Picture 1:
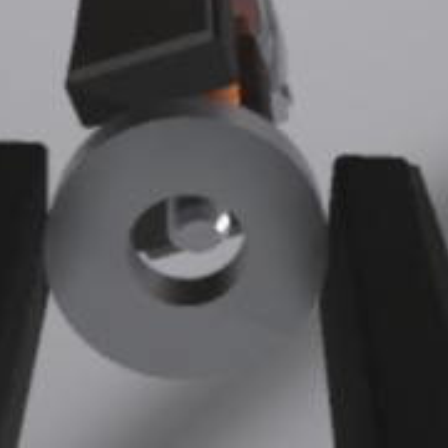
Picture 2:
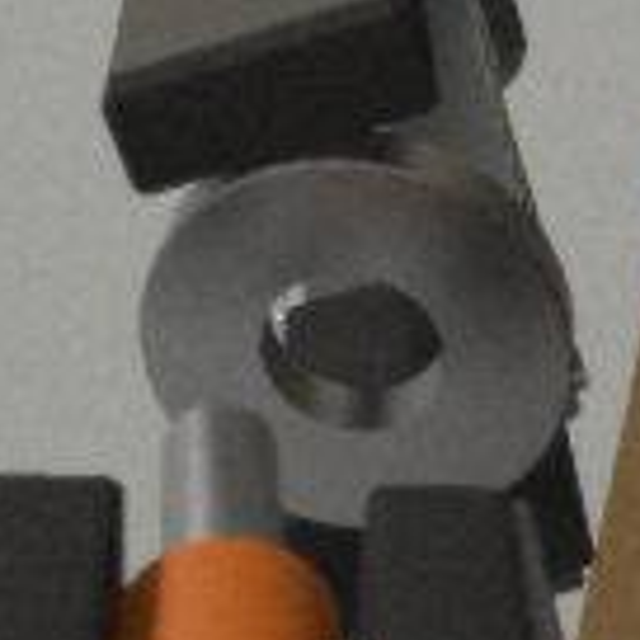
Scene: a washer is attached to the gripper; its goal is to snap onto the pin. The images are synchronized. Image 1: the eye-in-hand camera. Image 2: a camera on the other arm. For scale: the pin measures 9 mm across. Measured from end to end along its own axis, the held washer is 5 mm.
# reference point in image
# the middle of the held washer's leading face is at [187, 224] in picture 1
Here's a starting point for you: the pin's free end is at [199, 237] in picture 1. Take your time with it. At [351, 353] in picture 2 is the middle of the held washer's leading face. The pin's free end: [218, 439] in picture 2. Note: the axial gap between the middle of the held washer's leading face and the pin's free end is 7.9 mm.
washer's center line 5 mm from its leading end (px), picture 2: [359, 315]
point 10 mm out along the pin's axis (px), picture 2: [216, 356]
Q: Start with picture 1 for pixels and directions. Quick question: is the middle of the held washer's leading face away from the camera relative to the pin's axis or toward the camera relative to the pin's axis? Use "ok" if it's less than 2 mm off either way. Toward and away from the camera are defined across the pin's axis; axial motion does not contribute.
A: toward
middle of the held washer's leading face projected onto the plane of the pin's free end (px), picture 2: [361, 419]
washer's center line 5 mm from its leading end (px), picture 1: [186, 250]
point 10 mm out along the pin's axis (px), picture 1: [201, 300]
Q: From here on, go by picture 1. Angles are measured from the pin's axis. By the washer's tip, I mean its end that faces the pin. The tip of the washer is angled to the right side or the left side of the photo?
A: It is angled to the right side.
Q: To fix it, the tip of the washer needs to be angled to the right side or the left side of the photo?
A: It needs to be angled to the left side.
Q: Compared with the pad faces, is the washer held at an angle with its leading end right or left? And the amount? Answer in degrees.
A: left, 1 deg
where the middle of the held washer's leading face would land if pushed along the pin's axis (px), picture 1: [186, 177]
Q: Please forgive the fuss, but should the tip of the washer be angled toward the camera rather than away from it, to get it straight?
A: Yes
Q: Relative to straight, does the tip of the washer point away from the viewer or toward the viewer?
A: away
